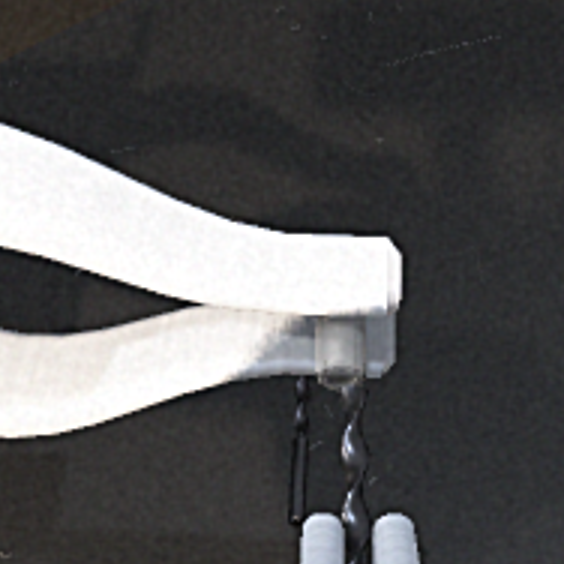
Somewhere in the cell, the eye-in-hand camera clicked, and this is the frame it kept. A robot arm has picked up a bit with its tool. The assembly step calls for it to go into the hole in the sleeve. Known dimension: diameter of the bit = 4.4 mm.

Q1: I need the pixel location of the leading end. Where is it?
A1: (354, 389)
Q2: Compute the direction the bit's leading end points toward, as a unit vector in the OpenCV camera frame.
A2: [-0.01, -0.79, 0.62]
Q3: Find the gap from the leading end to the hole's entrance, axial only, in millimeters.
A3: 1 mm
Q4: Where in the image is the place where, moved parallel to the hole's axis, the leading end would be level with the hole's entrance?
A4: (353, 384)
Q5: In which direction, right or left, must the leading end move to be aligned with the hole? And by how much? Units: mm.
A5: Left, 2 mm
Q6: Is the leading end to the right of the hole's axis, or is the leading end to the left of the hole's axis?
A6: Right
